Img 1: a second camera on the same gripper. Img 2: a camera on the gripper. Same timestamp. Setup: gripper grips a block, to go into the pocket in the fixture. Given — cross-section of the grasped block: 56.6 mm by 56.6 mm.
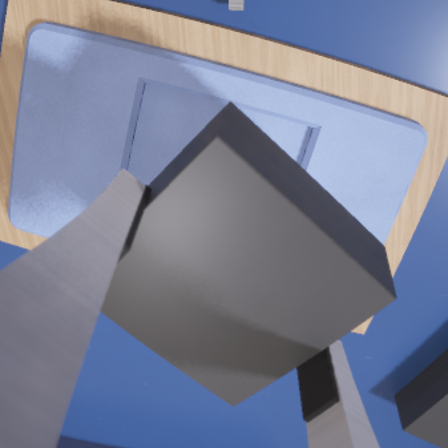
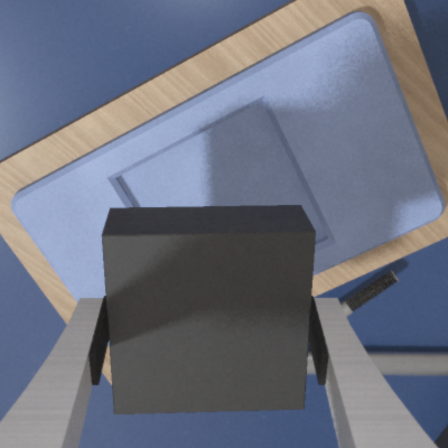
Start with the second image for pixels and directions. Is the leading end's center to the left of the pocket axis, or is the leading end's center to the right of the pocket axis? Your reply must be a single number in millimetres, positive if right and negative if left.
-8.0
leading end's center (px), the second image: x=206, y=292

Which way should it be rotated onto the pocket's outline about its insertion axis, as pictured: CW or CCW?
CCW

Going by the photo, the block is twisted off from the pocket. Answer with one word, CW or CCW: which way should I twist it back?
CCW
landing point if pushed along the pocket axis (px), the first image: x=242, y=179
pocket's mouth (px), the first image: x=207, y=184

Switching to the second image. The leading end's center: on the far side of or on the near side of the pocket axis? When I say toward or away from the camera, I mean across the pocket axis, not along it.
far side

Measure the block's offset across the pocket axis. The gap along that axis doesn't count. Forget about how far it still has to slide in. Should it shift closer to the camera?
Yes
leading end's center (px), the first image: x=237, y=243
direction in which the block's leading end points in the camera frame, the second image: [-0.04, -0.39, 0.92]

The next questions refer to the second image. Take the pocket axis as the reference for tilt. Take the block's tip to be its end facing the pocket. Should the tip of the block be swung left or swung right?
It should be swung right.

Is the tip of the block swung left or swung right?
It's swung left.
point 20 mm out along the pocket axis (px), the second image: x=227, y=233
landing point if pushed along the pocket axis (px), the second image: x=204, y=235

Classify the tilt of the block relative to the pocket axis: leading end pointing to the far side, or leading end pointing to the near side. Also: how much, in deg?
3.8° to the far side

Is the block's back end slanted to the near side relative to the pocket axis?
yes
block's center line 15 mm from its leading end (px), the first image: x=230, y=275
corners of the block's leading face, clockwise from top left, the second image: x=110, y=207, x=300, y=204, x=291, y=367, x=120, y=372
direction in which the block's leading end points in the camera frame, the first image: [0.11, -0.44, 0.89]
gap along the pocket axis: 43.3 mm
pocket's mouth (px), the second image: x=224, y=211

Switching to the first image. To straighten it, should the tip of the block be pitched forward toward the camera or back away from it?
The tip should be pitched back away from the camera.

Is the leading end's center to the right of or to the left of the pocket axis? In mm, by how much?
11.6 mm right

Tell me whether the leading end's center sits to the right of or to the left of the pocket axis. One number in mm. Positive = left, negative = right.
-11.6
